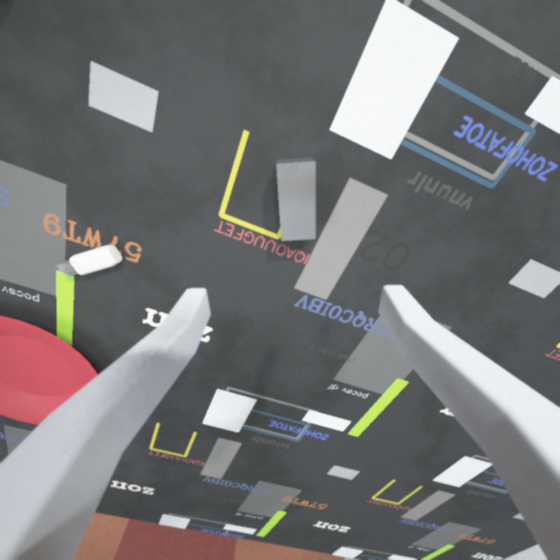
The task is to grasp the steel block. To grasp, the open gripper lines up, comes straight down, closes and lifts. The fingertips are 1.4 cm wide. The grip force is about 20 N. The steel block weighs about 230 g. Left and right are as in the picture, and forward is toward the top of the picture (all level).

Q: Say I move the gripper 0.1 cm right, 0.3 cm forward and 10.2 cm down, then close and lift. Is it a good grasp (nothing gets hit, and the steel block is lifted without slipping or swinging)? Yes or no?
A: Yes

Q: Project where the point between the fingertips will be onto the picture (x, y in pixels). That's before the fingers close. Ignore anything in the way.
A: [291, 221]

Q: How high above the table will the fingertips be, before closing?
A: 0.7 cm
